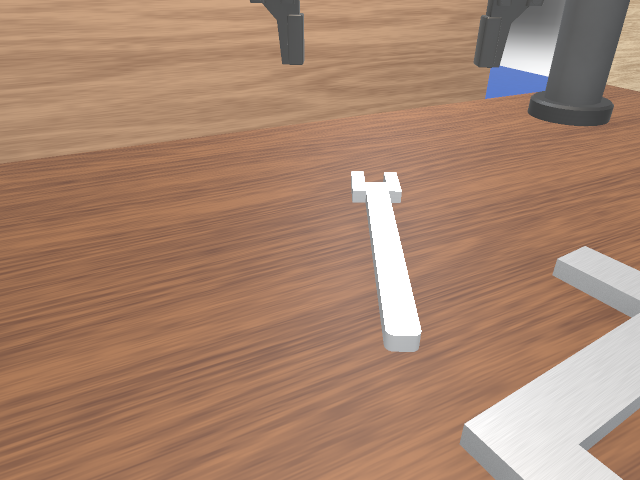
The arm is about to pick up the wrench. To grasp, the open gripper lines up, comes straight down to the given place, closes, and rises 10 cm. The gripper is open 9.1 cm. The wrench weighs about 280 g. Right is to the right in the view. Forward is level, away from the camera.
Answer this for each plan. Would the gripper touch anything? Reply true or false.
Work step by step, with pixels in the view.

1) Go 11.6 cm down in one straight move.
Path of the gripper's tip: (389, 64) to (374, 250)
Height above the table: 10.9 cm to -0.7 cm
After 11.0 cm, a finger hits the table at (294, 236).
Answer: true
